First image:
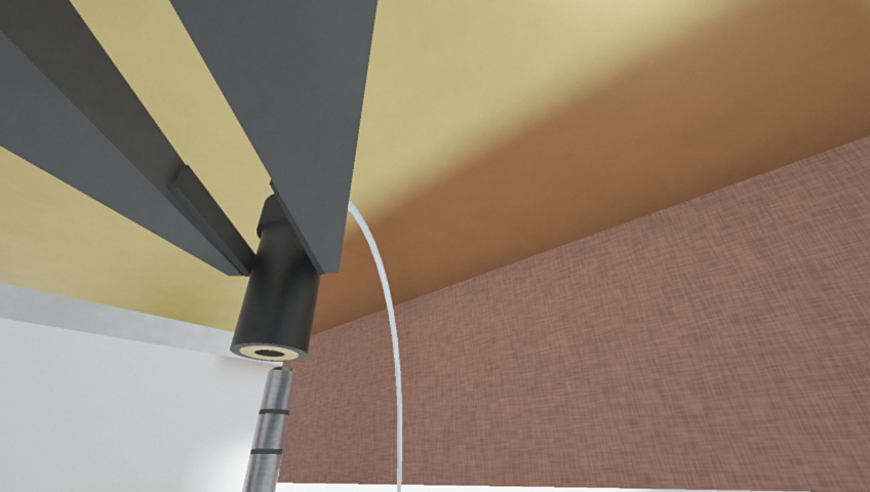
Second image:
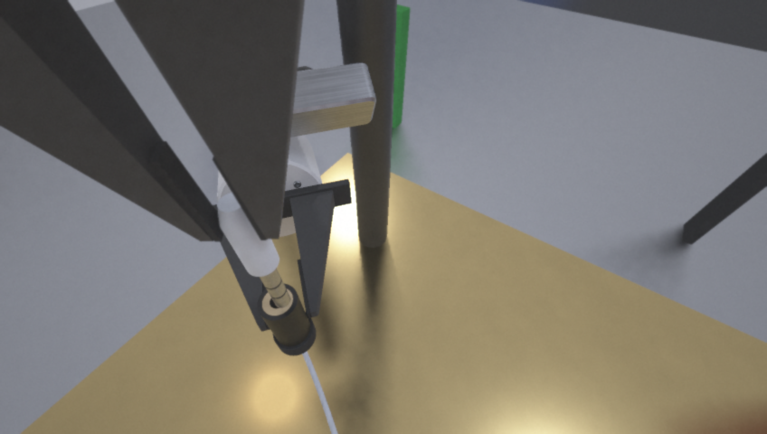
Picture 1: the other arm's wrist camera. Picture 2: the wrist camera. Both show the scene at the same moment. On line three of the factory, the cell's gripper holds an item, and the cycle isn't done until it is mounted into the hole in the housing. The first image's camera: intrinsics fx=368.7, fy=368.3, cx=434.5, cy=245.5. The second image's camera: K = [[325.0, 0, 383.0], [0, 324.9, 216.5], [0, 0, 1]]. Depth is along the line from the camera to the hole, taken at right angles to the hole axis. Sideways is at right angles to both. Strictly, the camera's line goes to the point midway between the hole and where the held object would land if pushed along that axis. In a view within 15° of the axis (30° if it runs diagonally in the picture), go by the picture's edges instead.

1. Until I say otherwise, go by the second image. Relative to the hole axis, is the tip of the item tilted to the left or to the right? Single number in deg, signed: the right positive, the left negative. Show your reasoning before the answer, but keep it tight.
Tip at [283, 301]
50 mm back along its center line: [243, 225]
If it were straight, that would be at [243, 225]
The difference has a component of 0.0 px to the right
At about 3.66 px/mm, that's 0.0 / 3.66 = 0.0 mm
Its tail end leans asin(0.0 / 50) = 0° that way
Answer: 0

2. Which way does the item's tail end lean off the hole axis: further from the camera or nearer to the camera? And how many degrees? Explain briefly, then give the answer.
Tip at [283, 301]
50 mm back along its center line: [243, 225]
If it were straight, that would be at [243, 225]
The difference has a component of 0.0 px further from the camera
At about 2.47 px/mm, that's 0.0 / 2.47 = 0.0 mm
Its tail end leans asin(0.0 / 50) = 0° that way
Answer: 0 degrees

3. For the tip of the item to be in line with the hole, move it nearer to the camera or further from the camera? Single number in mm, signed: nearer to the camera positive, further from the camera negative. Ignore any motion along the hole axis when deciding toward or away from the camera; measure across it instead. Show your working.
The second image: tip at [283, 301], hole at [277, 301]
The first image: tip at [283, 368], hole at [269, 353]
Let g be the gap along the axis, d the offset away from the second image's camera, and s the offset to the right in the second image
s ≈ 1.9 mm
In the second image it looks -1.4 mm out along the axis: 0.51 g + 0.86 d - 0.01 s = -1.4
In the first image it looks 3.2 mm out along the axis: 0.97 g - 0.17 d - 0.16 s = 3.2
Solving: g = 3.0 mm, d = -3.4 mm
Answer: -3.4
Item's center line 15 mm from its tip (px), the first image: [268, 441]
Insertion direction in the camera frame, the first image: [-0.01, -0.86, 0.51]
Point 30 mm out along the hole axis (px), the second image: [256, 262]
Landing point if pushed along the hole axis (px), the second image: [285, 304]
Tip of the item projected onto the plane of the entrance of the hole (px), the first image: [285, 356]

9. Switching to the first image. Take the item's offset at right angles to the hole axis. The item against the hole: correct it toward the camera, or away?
toward the camera
